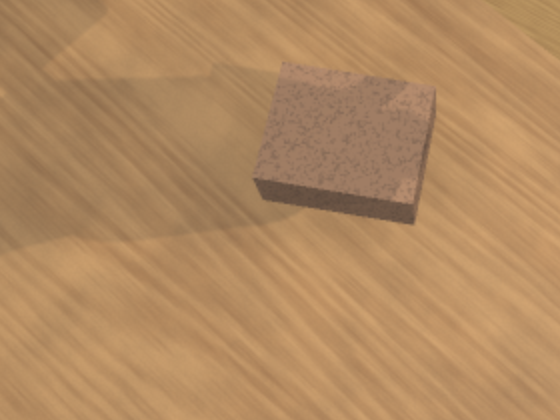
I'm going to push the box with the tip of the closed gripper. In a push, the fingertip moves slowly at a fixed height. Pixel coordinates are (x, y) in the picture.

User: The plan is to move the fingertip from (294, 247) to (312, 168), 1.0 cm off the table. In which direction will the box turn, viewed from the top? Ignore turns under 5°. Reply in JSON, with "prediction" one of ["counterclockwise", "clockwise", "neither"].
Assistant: {"prediction": "clockwise"}
